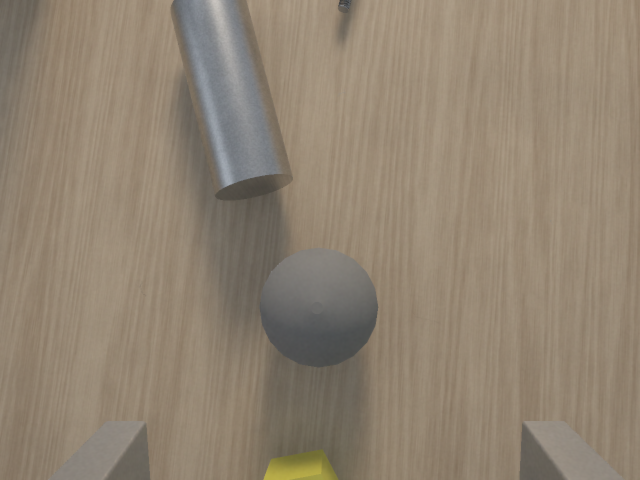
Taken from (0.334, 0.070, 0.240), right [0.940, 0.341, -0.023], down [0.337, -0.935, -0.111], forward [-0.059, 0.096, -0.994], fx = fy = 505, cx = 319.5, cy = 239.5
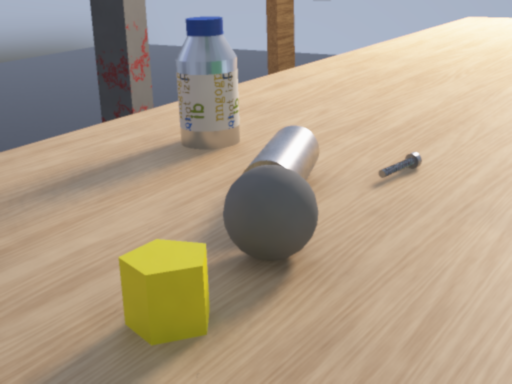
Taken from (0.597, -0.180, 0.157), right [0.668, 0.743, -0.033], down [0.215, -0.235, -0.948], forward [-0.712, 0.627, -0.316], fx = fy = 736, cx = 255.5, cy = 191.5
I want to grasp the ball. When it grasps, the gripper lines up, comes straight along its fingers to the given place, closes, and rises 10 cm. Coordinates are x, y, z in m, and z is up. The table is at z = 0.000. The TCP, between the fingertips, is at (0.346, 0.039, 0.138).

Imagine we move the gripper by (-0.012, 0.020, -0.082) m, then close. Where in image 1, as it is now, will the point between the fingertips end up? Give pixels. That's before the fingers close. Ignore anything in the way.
(319, 326)

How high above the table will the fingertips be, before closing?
0.056 m

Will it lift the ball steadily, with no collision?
No.
